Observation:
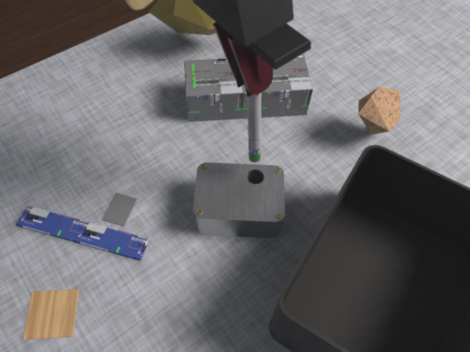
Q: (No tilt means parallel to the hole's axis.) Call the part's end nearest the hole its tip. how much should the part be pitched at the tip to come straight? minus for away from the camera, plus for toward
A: -6°
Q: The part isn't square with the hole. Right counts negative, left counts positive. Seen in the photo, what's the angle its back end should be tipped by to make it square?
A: -4°
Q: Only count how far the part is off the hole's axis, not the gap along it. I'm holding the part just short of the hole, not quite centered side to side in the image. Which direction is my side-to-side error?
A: Leftward.
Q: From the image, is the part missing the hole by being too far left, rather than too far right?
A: Yes
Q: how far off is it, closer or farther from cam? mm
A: farther, 3.2 mm
